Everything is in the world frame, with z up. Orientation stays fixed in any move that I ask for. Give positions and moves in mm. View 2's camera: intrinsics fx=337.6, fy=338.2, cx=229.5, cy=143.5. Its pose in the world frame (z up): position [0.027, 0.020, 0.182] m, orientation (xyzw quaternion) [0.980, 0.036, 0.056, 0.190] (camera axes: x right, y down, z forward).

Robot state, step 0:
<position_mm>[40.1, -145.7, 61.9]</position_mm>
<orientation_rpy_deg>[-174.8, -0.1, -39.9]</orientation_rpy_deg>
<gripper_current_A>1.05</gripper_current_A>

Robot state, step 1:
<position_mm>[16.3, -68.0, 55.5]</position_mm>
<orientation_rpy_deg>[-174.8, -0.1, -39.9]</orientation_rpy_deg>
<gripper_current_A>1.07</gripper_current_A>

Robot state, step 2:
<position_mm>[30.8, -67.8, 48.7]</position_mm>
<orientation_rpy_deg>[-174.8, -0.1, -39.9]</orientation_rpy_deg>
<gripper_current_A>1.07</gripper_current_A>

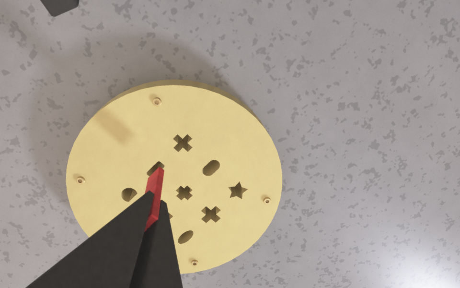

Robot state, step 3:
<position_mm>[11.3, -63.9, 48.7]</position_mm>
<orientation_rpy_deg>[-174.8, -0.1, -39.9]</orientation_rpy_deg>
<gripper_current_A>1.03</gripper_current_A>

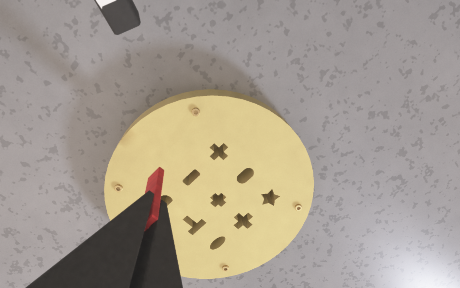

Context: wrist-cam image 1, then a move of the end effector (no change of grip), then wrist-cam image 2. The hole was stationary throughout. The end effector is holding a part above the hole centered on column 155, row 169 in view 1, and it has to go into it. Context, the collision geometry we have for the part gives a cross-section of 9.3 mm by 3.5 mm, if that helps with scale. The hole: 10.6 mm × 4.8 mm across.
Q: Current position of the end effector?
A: [11.3, -63.9, 48.7]
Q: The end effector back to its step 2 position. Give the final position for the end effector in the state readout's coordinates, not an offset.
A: [30.8, -67.8, 48.7]
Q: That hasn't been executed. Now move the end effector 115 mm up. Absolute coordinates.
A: [11.3, -63.9, 163.7]
